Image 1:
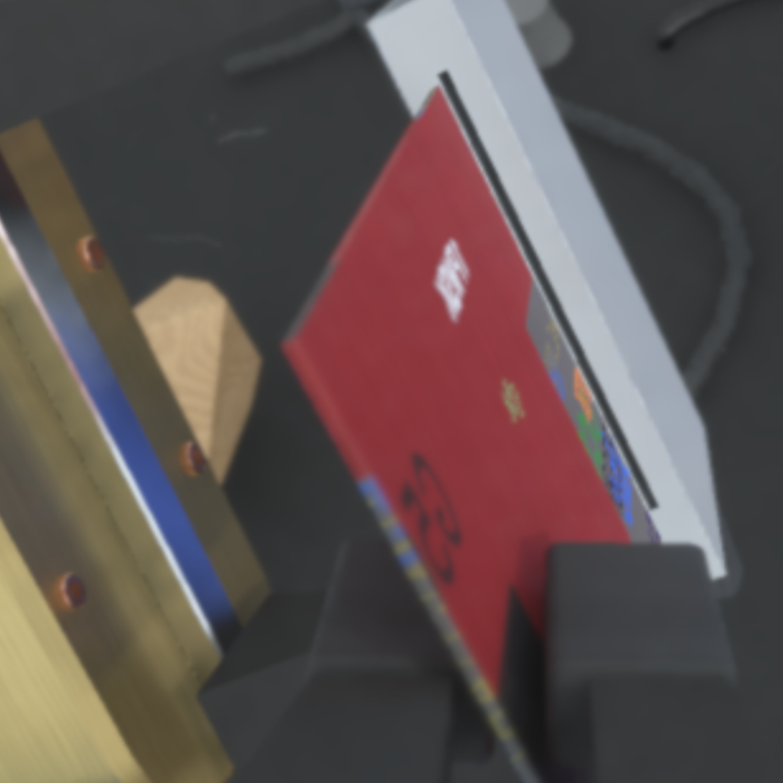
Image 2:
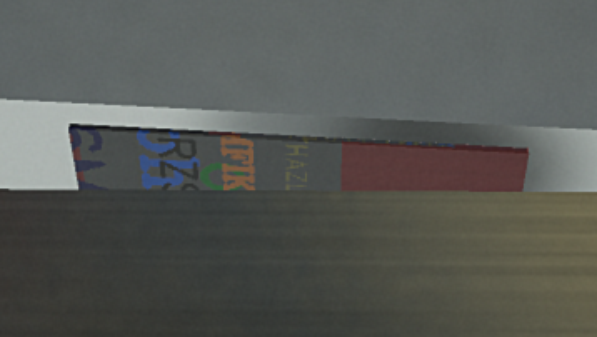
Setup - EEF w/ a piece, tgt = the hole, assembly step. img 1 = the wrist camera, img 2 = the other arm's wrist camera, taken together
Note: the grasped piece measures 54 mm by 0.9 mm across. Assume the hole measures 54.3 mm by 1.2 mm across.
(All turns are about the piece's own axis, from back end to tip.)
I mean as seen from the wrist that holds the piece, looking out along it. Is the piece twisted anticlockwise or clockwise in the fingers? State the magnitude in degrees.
anticlockwise, 26.6°
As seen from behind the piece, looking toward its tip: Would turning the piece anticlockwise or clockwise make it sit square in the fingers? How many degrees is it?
clockwise, 26.6°
